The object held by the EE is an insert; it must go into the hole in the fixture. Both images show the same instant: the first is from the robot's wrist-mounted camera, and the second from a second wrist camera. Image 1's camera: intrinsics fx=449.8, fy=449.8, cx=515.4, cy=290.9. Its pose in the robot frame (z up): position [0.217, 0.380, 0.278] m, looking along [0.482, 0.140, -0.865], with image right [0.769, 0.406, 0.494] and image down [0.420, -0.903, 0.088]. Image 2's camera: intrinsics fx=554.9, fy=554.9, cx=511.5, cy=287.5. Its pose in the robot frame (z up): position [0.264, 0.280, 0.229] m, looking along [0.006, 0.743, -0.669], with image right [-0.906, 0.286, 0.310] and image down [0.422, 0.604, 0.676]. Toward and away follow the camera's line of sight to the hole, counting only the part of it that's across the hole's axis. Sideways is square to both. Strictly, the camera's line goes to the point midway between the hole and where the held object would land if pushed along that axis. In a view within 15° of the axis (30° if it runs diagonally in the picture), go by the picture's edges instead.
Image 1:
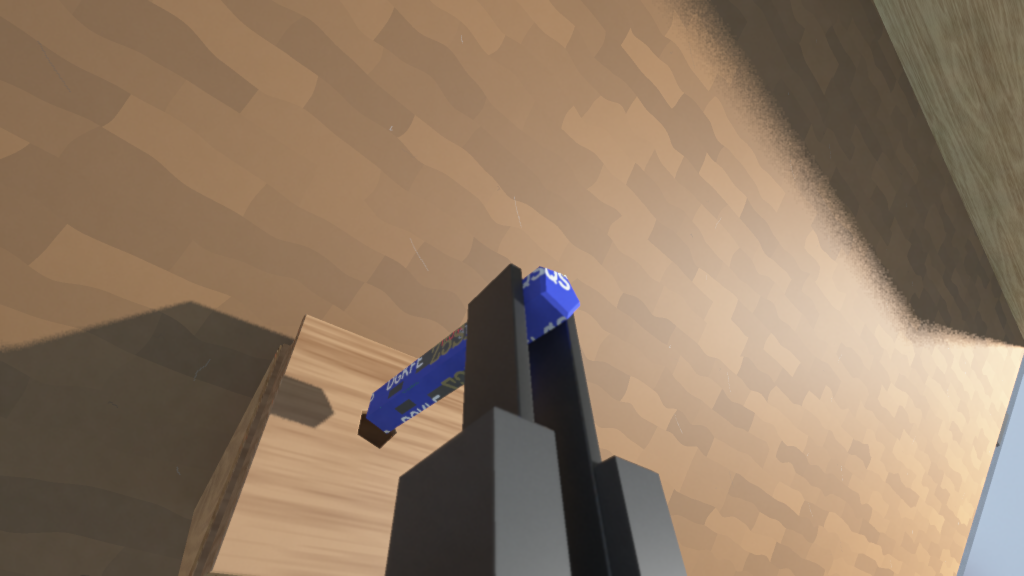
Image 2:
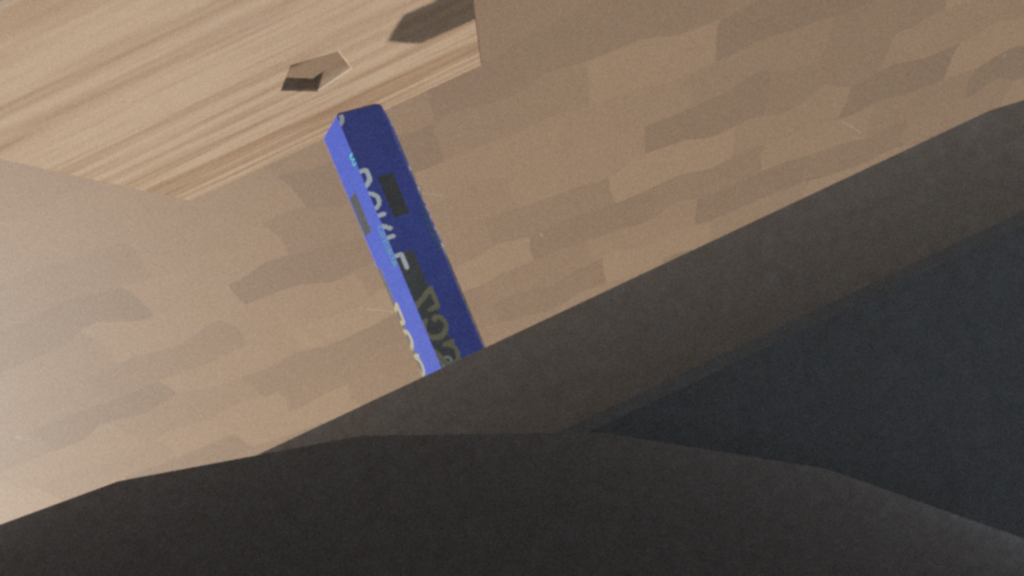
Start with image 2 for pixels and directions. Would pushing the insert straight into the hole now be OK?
Not yet. Swing the insert's tail end 3° right and 4° farther from the camera, pivoting on its tip. Shift the insert 3.7 mm left and 1.8 mm farther from the camera. Then slide it straight in.
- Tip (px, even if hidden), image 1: (383, 412)
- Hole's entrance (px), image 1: (376, 426)
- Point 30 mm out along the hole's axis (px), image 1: (414, 394)
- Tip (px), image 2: (356, 119)
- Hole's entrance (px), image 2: (316, 73)
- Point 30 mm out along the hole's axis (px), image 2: (372, 191)
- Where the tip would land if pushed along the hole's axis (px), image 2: (330, 64)
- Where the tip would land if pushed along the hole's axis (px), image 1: (367, 426)
